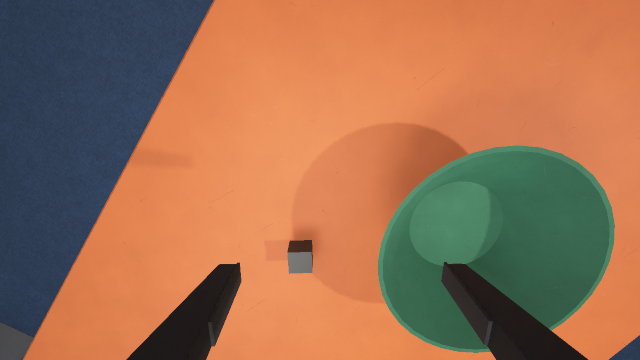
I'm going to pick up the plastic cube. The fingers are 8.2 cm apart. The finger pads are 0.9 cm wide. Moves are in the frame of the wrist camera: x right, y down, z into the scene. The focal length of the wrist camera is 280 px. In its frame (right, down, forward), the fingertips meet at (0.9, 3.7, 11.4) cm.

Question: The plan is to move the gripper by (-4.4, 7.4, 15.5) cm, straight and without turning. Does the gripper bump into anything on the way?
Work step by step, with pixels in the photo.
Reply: Path of the gripper's tip: (341, 271) to (283, 296)
Height above the table: 13.9 cm to 1.1 cm
Nothing is in the way.
Answer: No
